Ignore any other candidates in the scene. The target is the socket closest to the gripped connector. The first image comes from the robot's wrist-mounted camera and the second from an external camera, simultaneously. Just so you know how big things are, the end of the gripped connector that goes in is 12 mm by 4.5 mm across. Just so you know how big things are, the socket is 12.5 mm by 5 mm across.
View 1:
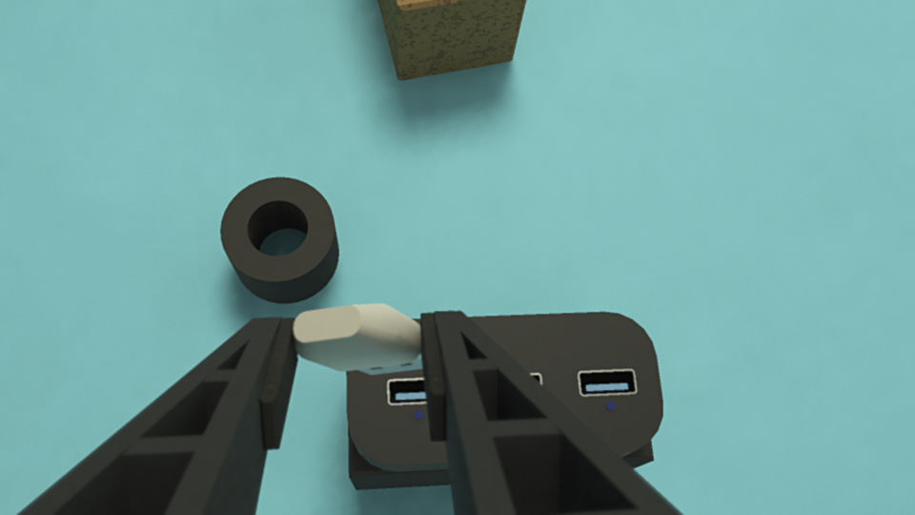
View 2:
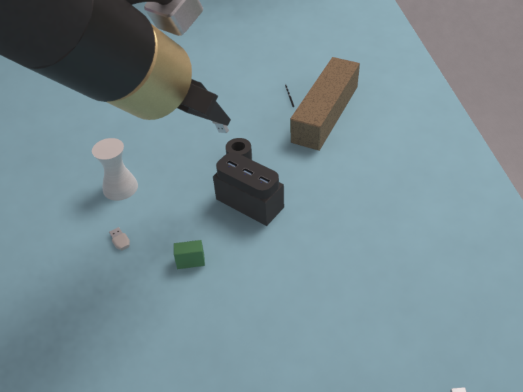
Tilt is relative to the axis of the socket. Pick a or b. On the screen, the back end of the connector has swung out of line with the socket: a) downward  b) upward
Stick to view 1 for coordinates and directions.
a

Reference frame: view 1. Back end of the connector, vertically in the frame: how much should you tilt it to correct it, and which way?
3°, up

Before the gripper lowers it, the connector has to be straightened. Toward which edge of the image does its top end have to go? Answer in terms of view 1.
Right

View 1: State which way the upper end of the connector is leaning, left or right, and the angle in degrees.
Left, 21 degrees

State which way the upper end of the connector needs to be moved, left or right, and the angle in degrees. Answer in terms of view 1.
Right, 21 degrees

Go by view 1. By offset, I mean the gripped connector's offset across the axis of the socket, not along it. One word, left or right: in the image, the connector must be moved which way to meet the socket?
right

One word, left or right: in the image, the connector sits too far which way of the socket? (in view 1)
left

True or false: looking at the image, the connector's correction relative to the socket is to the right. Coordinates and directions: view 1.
True

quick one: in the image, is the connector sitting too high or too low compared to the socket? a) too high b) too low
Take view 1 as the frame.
b
